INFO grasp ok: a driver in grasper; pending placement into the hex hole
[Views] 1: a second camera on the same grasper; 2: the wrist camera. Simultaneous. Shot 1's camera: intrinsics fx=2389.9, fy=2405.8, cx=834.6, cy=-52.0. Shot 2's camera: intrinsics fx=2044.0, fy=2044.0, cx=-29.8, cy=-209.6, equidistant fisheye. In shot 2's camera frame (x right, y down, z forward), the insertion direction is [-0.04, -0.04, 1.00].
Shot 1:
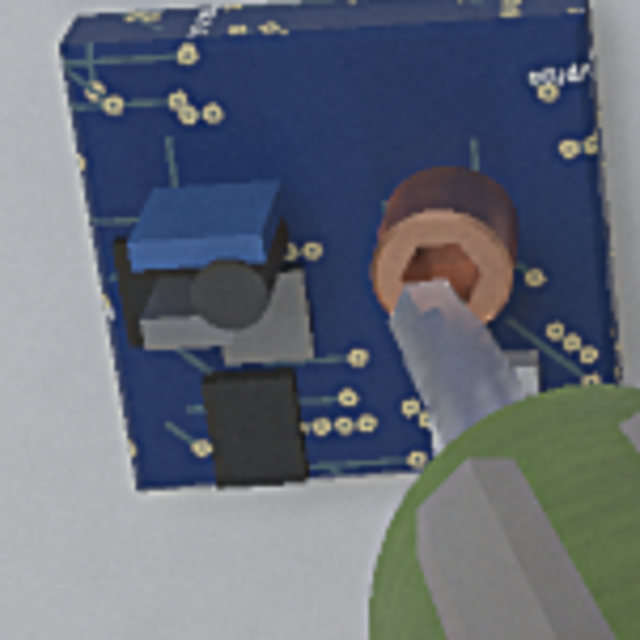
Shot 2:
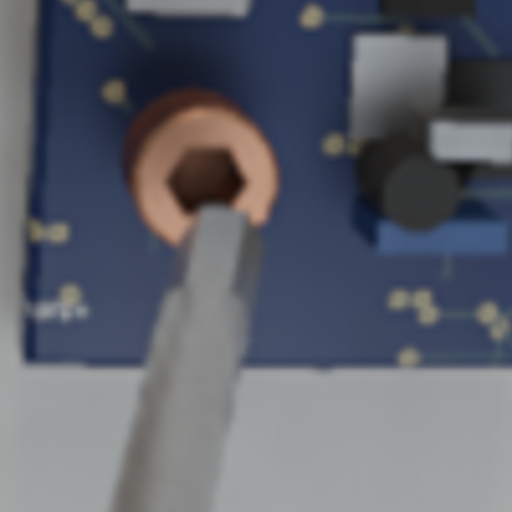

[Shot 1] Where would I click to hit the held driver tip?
(428, 315)
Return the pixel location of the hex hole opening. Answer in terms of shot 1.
(441, 276)
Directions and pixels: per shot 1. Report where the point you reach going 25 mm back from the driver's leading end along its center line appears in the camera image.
(478, 404)
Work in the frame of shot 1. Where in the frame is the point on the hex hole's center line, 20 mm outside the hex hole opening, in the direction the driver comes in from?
(409, 431)
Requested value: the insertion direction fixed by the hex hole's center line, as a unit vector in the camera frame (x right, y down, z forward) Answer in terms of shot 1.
[-0.05, -0.36, 0.93]
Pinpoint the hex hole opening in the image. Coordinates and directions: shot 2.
(207, 182)
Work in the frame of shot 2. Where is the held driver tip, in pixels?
(223, 237)
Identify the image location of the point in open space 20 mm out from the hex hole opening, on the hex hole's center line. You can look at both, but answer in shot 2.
(259, 259)
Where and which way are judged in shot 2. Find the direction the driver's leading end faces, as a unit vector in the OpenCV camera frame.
[0.22, -0.30, 0.93]
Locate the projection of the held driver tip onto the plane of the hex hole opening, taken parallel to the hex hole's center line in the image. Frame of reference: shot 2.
(203, 206)
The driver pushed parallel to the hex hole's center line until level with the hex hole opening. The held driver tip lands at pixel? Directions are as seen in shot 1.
(440, 255)
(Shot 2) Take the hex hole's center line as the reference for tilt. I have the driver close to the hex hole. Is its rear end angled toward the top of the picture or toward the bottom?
Bottom
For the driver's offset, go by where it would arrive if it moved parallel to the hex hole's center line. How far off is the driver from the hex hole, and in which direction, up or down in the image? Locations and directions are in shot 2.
1.7 mm down
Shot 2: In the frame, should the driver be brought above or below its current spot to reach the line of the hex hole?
Above
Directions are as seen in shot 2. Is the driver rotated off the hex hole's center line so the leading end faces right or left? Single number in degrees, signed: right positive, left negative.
15
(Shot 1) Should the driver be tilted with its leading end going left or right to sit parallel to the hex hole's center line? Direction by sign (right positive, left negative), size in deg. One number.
9
